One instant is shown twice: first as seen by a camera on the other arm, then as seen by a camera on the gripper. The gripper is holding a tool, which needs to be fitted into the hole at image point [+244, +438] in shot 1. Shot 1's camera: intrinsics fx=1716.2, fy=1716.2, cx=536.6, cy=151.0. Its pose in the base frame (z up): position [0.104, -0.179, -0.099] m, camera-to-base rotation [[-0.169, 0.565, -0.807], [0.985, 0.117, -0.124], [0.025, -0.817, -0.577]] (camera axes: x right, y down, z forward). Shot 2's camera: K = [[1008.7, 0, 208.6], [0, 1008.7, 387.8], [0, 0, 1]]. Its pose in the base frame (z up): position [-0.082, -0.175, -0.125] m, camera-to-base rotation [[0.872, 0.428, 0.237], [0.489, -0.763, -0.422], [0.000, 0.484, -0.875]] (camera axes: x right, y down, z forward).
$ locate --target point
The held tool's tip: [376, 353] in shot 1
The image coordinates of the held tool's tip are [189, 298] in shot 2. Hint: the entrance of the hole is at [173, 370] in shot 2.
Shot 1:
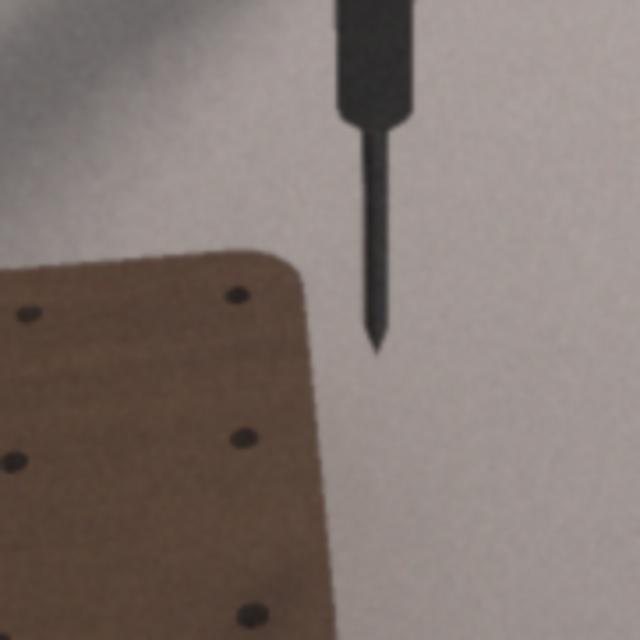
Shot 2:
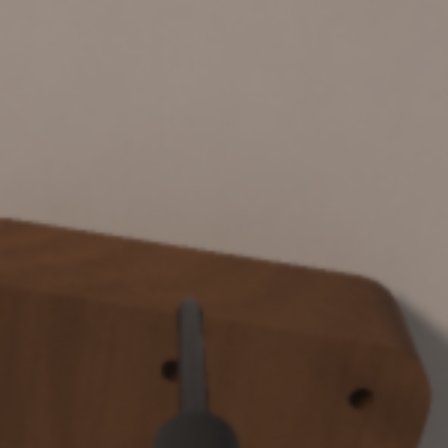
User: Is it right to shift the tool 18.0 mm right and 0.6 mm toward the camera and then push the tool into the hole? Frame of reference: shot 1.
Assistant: No. That move goes the wrong way. Move the tool 18.0 mm left and 0.6 mm toward the camera. Then guide it straight in.

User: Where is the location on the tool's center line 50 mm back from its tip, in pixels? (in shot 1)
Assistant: [374, 30]

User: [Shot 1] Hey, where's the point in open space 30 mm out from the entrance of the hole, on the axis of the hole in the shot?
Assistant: [226, 262]

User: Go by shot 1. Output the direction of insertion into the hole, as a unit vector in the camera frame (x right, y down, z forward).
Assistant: [-0.02, 0.82, 0.58]

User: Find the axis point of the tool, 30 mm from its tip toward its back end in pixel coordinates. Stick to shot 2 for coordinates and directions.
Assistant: [193, 405]

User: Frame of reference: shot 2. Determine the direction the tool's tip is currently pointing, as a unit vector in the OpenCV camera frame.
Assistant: [-0.03, -0.47, 0.88]

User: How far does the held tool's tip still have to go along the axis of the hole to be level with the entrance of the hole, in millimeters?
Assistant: 12.6 mm

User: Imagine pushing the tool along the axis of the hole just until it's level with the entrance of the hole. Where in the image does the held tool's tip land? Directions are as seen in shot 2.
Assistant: [190, 263]

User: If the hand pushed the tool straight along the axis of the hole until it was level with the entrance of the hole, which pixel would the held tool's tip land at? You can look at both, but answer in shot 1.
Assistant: [379, 423]

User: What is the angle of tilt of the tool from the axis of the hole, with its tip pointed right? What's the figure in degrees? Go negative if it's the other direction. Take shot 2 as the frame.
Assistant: -2

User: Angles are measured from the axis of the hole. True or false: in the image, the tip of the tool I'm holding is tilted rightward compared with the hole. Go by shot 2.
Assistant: False
